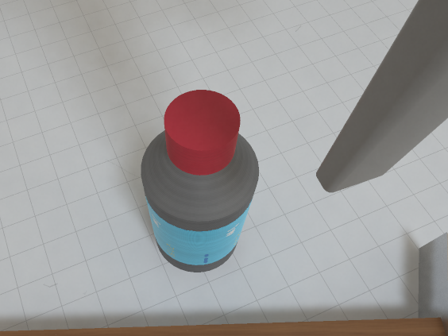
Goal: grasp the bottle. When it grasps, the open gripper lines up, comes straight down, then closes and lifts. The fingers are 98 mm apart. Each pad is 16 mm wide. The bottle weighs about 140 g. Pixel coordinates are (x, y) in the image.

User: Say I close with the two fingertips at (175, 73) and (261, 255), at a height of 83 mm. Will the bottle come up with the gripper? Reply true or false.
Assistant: true
